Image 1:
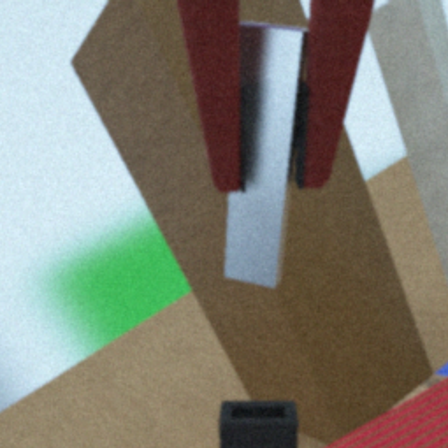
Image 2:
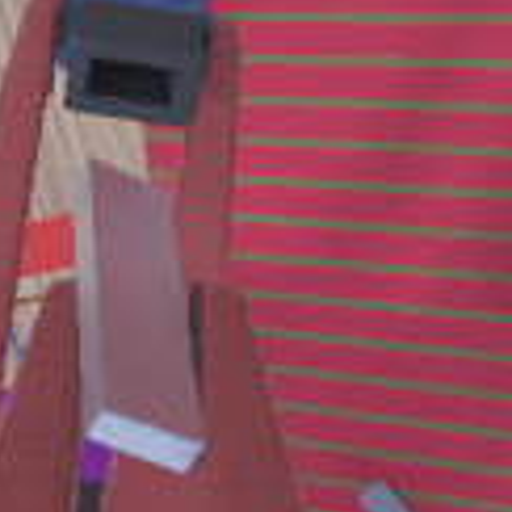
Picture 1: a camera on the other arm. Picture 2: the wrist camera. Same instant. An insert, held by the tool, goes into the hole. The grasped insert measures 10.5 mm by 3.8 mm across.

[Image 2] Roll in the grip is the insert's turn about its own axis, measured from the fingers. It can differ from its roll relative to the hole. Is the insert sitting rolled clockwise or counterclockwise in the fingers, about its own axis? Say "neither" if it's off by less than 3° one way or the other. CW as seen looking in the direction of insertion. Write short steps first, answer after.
Across its tip, its midline runs from (80, 166) to (159, 201)
Square in the fingers, that would run from (74, 185) to (166, 183)
So it's rolled about 28° clockwise
Answer: Clockwise
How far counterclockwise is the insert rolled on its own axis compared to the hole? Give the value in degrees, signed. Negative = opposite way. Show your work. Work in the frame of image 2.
Across its tip, its midline runs from (80, 166) to (159, 201)
Matched to the hole, that would run from (75, 179) to (165, 189)
So it's rolled about 19° clockwise
Answer: -19
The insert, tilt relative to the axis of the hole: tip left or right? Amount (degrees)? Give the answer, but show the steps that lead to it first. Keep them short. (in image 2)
Tip at (120, 184)
30 mm back along its center line: (136, 353)
If it were straight, that would be at (118, 314)
The difference has a component of 18.8 px right
At about 10.37 px/mm, that's 18.8 / 10.37 = 1.8 mm
Its tail end leans asin(1.8 / 30) = 3° that way, so its tip points left
Answer: 3° left
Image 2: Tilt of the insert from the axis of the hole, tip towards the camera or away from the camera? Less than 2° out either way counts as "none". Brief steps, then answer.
If it were straight, the insert would be seen about 25° from end-on
It's seen about 34° from end-on
Its tail end leans 34 - 25 = 9° away from the camera, so its tip points towards the camera
Answer: Towards
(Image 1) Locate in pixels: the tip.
(252, 280)
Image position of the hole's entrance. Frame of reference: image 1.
(258, 410)
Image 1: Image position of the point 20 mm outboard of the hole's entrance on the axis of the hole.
(258, 327)
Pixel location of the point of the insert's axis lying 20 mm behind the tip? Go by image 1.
(261, 175)
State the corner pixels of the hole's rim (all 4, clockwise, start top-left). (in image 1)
(232, 405), (284, 405), (285, 416), (231, 416)
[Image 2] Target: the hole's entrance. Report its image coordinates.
(132, 84)
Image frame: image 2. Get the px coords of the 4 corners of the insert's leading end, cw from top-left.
(88, 154), (168, 189), (151, 213), (72, 179)
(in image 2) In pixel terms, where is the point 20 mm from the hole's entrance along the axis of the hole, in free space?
(132, 141)
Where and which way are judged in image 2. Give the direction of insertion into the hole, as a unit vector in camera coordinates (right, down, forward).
[-0.01, -0.41, 0.91]
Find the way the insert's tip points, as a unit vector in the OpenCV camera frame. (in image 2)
[-0.06, -0.55, 0.83]
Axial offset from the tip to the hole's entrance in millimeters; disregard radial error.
30.3 mm
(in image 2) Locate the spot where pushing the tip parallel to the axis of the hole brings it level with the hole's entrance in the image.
(122, 91)
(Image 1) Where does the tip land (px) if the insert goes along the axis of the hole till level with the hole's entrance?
(253, 413)
